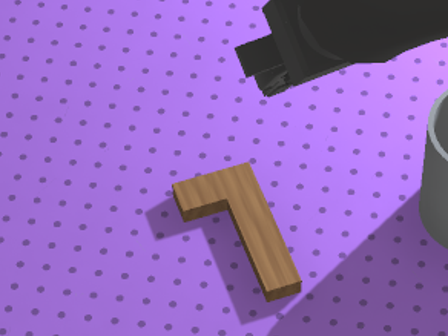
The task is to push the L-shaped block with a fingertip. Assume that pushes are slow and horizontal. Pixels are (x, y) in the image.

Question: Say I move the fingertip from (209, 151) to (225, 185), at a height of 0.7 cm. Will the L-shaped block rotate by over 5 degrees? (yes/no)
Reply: no

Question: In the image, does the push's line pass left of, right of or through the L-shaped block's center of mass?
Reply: Through it

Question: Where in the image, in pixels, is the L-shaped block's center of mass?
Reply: (244, 222)

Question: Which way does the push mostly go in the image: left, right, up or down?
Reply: down
